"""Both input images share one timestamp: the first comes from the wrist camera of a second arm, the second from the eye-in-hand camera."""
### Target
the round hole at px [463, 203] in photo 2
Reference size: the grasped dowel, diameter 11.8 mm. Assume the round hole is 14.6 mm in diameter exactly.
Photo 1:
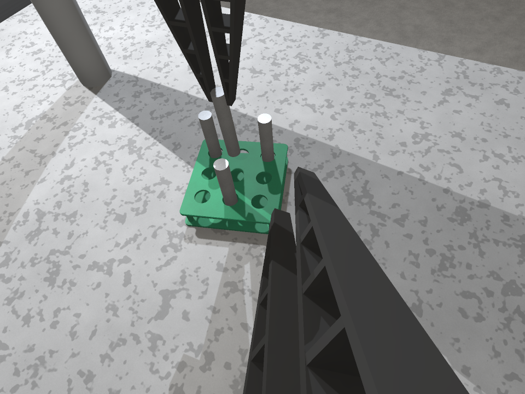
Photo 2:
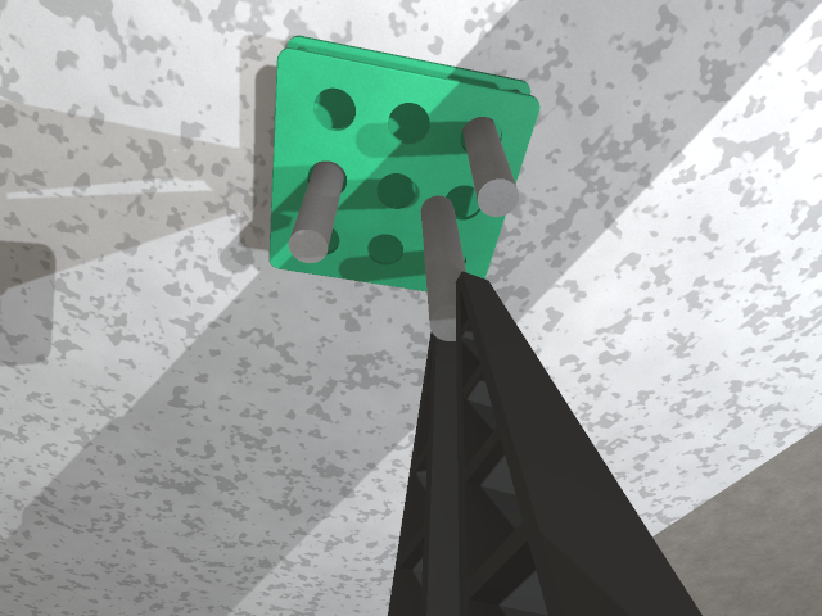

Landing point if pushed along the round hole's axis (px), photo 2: [435, 191]
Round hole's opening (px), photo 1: [241, 154]
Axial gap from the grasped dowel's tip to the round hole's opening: 1.58 cm
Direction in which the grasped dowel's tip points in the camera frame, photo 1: [0.11, 0.57, 0.82]
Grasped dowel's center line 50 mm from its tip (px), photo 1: [222, 109]
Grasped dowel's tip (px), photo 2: [437, 211]

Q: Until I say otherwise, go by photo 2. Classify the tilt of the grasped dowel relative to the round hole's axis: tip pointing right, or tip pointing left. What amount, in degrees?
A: Left, 1°

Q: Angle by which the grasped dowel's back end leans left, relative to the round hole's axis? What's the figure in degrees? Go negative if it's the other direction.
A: -1
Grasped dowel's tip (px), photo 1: [234, 152]

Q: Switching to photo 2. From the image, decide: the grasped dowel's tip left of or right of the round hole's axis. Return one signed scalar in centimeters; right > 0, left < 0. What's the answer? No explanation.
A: -0.98

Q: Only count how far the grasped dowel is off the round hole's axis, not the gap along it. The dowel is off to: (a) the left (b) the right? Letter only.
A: a
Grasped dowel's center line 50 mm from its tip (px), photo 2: [447, 287]
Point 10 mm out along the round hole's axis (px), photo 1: [240, 147]
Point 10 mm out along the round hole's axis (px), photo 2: [465, 215]

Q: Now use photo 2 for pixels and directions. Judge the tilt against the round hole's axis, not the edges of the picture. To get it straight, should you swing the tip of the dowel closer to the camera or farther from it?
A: closer

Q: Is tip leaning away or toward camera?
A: away
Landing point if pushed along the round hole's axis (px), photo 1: [236, 163]

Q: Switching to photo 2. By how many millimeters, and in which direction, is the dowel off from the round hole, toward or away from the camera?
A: 6.3 mm toward the camera
